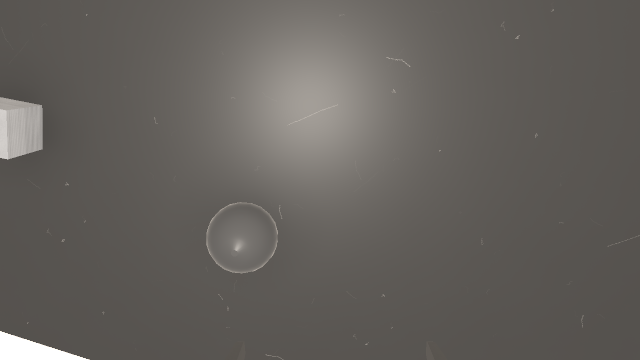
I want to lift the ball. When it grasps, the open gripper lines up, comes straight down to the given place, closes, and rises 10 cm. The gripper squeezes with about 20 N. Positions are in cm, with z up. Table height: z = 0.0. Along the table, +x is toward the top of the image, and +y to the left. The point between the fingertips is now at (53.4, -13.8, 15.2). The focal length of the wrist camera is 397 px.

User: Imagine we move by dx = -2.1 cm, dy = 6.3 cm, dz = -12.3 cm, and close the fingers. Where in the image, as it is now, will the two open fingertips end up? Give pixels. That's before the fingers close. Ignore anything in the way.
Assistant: (192, 247) and (288, 246)

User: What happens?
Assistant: It's held firmly, and lifts cleanly.
